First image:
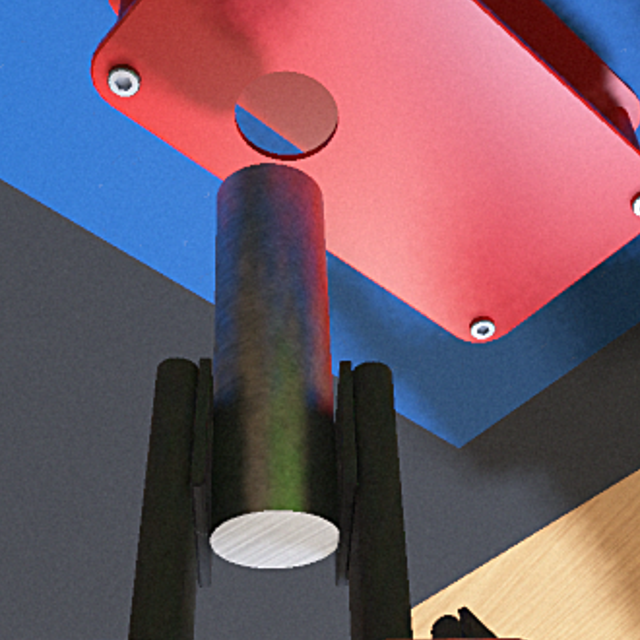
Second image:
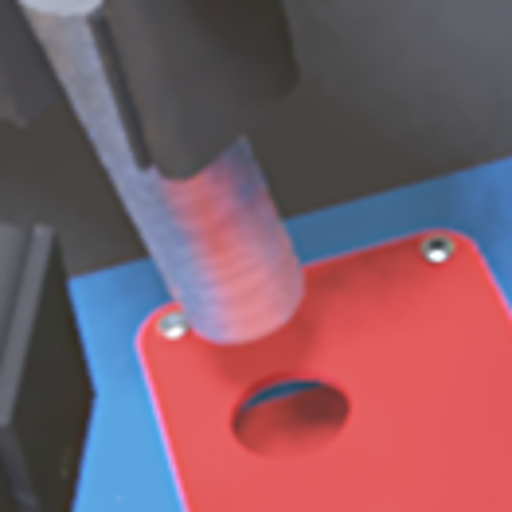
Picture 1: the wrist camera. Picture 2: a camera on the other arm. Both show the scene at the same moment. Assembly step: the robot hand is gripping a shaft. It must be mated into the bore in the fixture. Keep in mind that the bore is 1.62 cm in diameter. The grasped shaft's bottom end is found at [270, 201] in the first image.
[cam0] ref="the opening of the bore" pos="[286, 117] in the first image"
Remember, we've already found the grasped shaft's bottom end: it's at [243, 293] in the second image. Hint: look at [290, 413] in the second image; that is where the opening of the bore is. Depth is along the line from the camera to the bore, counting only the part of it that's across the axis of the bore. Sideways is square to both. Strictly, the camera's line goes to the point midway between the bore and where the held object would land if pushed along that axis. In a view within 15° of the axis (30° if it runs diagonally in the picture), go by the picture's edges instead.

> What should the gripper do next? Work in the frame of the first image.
Tilt the shaft's back end 9.2 degrees nearer to the camera, pivoting on its tip. Shift the shaft 2.5 mm to the right. Then guide it straight in.
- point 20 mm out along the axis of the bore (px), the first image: [288, 196]
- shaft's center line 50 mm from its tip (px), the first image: [275, 511]
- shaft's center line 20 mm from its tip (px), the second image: [193, 187]
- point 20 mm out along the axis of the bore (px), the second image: [261, 305]
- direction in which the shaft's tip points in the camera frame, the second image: [0.08, 0.59, 0.80]
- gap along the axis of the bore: 21.1 mm
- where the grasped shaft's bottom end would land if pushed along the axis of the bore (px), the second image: [274, 407]
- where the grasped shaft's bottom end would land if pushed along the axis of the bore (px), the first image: [270, 117]
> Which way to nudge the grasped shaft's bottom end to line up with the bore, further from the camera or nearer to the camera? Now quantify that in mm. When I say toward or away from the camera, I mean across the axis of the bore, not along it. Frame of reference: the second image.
nearer, 1.8 mm
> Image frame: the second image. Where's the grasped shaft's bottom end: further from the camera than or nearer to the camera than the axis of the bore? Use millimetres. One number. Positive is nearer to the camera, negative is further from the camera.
-1.8
